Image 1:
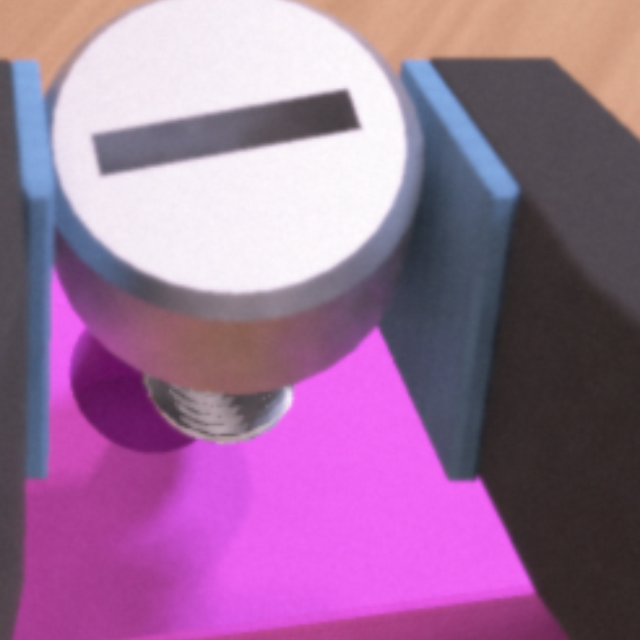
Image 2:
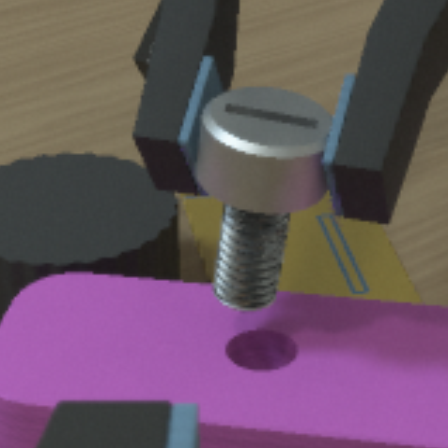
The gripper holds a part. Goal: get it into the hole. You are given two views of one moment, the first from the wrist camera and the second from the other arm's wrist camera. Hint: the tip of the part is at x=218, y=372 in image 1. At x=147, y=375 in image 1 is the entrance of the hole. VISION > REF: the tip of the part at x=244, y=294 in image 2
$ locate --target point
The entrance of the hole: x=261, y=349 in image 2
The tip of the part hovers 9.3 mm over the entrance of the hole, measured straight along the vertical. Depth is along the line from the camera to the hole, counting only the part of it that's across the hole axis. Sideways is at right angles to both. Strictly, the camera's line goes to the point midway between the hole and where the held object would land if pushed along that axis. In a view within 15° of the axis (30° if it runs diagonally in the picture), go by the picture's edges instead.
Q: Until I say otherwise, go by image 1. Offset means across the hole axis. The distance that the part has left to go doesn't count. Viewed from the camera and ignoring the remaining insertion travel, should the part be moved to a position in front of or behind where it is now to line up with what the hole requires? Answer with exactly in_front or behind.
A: behind
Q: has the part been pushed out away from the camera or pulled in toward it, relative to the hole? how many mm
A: pulled in toward the camera, 1.4 mm
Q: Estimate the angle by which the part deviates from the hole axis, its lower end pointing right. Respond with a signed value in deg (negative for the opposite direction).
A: 7
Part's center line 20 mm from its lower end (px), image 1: x=221, y=259
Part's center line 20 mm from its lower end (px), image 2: x=258, y=201
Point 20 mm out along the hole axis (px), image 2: x=263, y=256
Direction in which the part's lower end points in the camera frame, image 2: [-0.10, 0.79, 0.60]
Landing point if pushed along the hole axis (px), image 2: x=244, y=336
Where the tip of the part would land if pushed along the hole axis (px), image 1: x=203, y=414
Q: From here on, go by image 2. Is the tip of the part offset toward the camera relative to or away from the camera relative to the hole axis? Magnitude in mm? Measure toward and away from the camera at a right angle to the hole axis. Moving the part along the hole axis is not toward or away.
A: 4.4 mm away
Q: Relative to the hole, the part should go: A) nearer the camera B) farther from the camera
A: A
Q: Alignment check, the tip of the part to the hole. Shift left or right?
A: Right
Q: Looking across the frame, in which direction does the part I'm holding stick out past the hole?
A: To the left.
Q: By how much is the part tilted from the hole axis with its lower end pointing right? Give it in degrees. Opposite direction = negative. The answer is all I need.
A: -7
